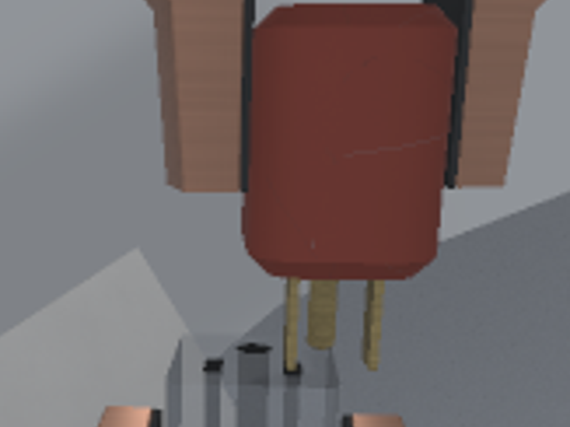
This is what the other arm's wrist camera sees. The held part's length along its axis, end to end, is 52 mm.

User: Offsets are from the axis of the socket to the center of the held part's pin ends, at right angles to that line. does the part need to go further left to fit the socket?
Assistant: yes
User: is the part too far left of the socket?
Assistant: no
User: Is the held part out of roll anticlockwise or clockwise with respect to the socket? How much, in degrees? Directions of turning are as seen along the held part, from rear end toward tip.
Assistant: Anticlockwise, 4.0°
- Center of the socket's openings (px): [253, 358]
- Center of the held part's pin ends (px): [324, 356]
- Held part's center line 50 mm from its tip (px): [343, 31]
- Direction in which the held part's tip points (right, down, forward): [0.00, 0.96, 0.29]
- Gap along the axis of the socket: 0.9 mm
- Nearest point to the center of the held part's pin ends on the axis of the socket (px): [253, 353]
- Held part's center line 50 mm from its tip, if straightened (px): [343, 31]
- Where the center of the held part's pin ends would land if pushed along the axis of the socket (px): [324, 361]
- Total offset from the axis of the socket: 11.7 mm
